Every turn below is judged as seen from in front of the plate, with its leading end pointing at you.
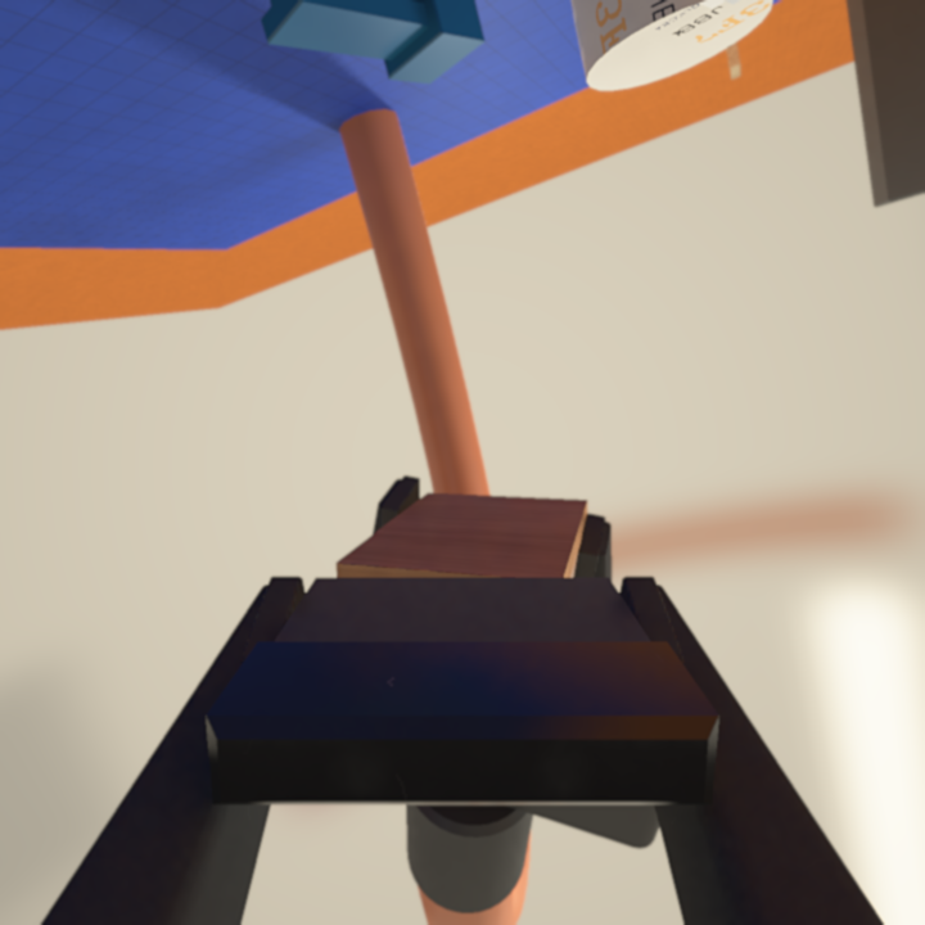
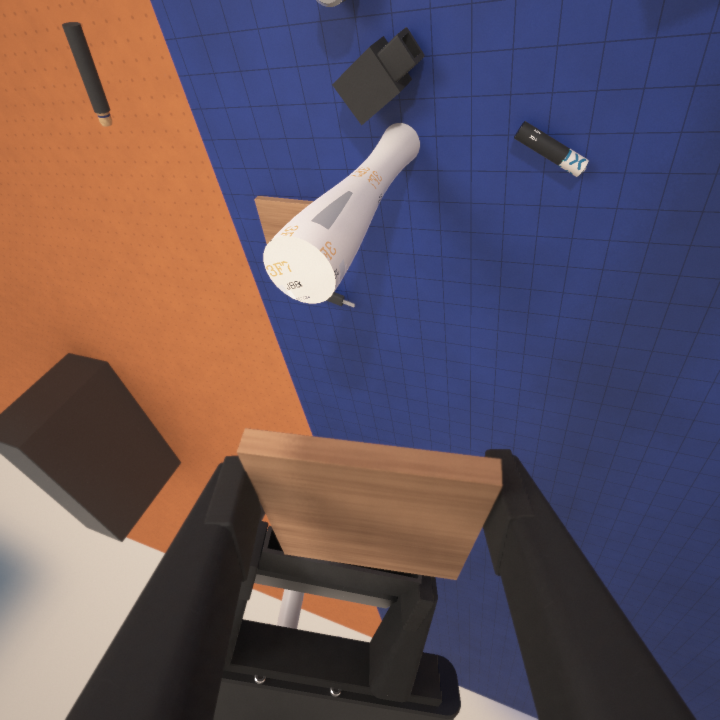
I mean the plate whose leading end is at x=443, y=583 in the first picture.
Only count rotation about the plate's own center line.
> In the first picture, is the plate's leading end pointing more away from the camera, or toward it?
toward

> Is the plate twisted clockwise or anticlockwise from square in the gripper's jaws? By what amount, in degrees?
9° anticlockwise
